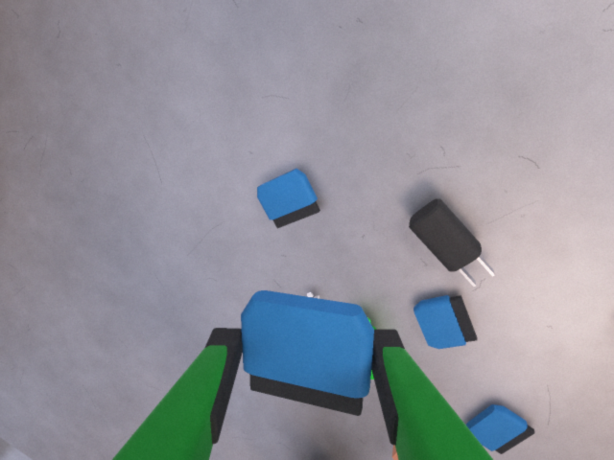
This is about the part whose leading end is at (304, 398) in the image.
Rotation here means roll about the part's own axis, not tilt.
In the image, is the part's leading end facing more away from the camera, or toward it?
Away

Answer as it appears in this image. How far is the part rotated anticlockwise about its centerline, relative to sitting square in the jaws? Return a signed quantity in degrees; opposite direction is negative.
-17.9
